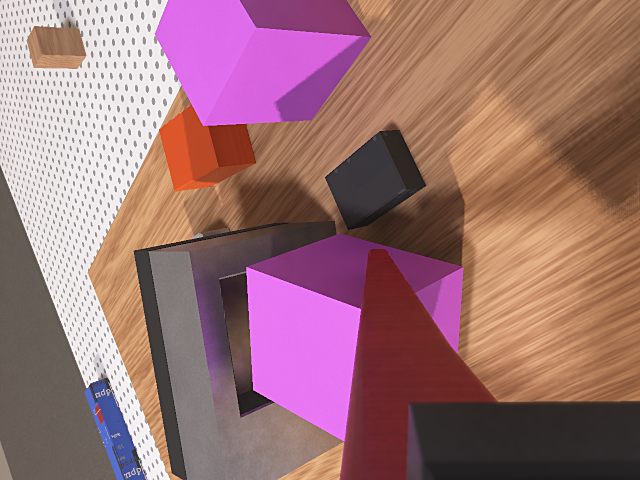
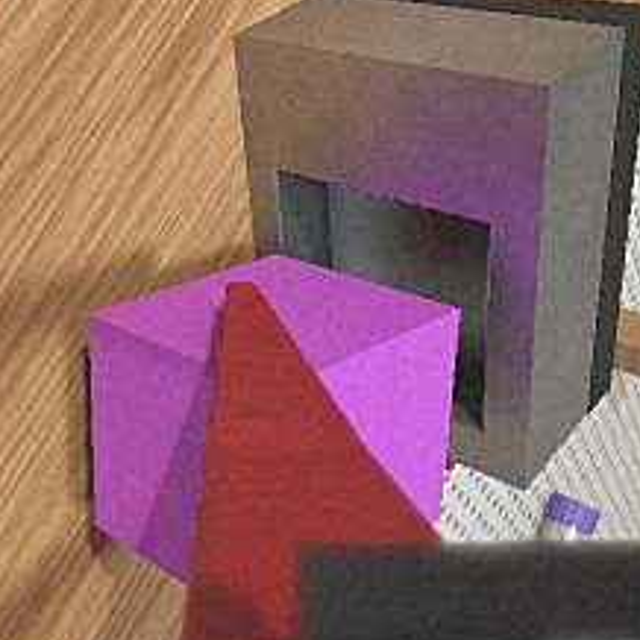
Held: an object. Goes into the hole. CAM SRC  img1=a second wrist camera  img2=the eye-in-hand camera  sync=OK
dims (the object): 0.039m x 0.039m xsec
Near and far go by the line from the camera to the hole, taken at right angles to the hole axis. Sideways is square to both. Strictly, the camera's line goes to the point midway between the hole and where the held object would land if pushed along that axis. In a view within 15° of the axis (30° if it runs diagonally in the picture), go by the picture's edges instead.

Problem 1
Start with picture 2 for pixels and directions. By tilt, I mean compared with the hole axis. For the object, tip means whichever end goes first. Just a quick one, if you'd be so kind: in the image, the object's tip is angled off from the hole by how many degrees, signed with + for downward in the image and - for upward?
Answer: +12°
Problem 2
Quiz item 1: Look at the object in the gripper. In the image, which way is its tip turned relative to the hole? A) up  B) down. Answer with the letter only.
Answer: B
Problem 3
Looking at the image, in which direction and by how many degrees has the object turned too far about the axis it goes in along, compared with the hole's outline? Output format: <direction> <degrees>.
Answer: counterclockwise 4
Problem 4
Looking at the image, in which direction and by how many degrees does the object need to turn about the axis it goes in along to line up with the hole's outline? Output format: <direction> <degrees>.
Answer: clockwise 4
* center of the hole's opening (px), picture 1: (285, 329)
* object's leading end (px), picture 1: (298, 308)
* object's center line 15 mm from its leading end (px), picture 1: (334, 323)
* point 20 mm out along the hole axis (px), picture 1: (326, 335)
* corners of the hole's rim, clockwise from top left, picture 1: (220, 279), (324, 253), (340, 370), (241, 415)
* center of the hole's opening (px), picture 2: (376, 298)
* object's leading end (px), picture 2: (355, 381)
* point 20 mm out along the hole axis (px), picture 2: (312, 352)
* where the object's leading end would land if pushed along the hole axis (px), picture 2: (395, 344)
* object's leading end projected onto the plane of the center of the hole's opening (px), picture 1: (272, 305)
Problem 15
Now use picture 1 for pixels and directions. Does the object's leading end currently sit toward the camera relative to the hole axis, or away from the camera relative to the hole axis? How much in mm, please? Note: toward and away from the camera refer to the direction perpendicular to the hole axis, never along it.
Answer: 7 mm toward
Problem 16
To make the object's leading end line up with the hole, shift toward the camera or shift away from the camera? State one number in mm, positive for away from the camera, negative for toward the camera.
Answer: 7
